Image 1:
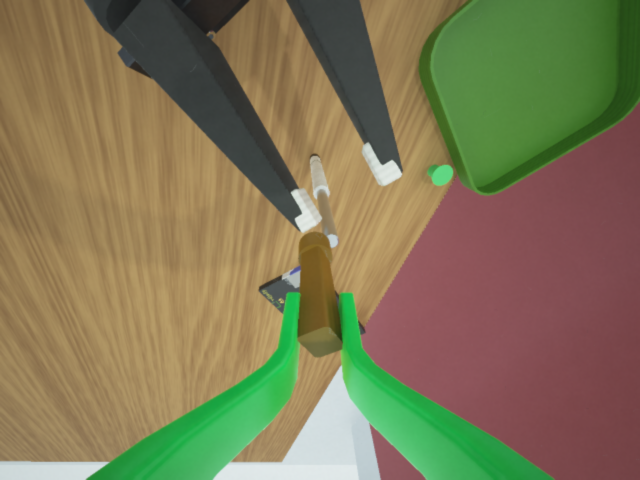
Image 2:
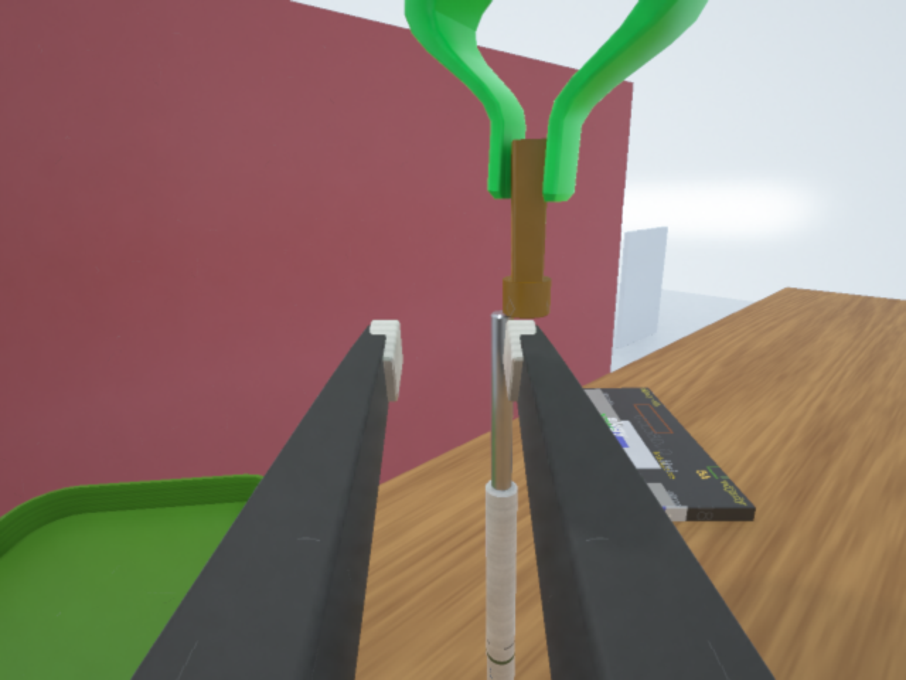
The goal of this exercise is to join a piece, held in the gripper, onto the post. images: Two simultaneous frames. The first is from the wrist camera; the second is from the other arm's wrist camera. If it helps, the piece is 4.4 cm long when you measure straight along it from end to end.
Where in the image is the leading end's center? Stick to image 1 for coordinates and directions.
(314,244)
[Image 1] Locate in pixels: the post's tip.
(331,242)
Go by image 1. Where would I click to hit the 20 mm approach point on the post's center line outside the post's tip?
(337,274)
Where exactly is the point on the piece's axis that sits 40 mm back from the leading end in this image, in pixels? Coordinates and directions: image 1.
(320,329)
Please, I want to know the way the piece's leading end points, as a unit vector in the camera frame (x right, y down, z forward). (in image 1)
[-0.06, -0.53, 0.85]
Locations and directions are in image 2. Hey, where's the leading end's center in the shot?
(526,312)
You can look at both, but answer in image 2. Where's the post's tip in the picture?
(502,312)
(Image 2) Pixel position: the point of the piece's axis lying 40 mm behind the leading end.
(529,157)
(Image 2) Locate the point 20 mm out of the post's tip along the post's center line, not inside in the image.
(502,240)
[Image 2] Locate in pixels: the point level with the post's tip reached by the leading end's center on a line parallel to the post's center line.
(526,315)
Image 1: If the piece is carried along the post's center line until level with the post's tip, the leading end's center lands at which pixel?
(314,243)
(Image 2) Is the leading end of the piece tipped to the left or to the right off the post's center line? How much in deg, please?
0 degrees
